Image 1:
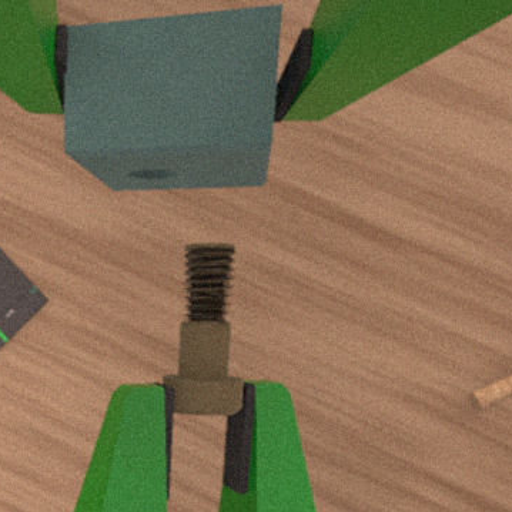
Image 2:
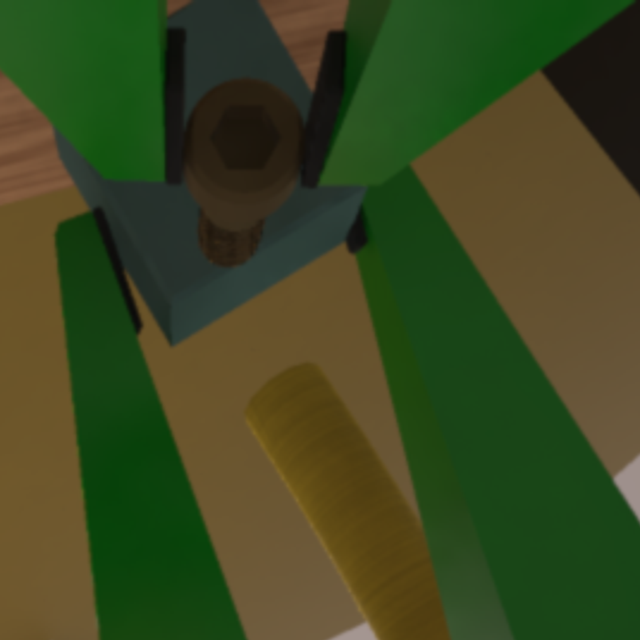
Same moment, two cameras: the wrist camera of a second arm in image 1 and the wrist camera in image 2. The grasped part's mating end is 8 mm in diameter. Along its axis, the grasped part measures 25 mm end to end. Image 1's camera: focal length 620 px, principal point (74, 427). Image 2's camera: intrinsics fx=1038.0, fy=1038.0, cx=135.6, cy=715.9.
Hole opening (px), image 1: (151, 174)
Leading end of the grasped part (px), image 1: (210, 245)
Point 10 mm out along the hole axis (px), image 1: (149, 232)
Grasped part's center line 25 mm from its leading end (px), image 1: (200, 408)
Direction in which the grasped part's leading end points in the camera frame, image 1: [0.02, -0.98, -0.17]
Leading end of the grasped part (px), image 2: (228, 236)
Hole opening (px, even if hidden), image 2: (233, 121)
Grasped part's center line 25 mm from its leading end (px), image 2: (245, 139)
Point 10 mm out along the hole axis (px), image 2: (237, 78)
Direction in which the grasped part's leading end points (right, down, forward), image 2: [0.02, -0.07, 1.00]
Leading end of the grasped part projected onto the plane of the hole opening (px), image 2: (223, 279)
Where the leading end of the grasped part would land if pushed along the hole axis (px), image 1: (215, 149)
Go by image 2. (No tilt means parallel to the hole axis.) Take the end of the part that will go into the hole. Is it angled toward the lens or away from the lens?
Away from the lens
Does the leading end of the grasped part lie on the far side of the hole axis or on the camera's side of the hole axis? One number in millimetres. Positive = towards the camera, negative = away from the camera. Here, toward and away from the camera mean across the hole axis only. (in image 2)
21.4
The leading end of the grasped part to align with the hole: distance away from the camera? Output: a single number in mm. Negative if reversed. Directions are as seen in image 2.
21.4
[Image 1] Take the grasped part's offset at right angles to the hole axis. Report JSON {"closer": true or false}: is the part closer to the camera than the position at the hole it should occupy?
{"closer": true}
